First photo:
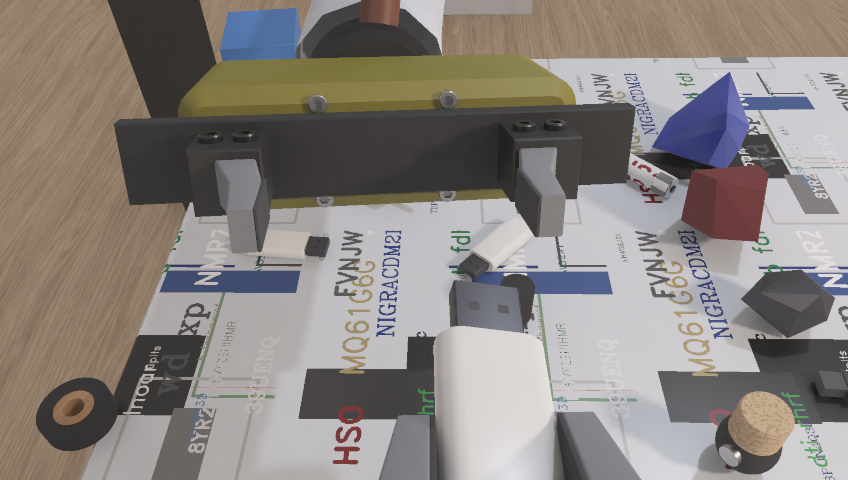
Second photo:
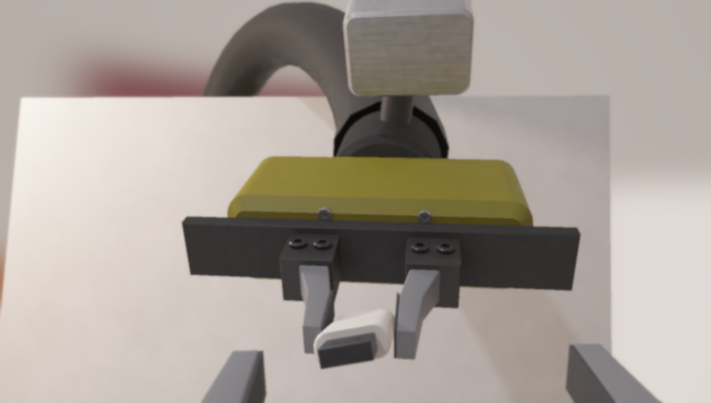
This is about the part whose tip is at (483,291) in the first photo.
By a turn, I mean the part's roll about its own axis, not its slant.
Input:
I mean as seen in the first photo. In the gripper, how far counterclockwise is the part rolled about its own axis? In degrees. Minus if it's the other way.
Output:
-12
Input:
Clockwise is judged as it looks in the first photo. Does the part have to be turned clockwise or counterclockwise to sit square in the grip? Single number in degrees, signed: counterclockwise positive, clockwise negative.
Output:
12
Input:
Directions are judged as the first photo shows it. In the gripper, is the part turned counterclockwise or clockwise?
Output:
clockwise
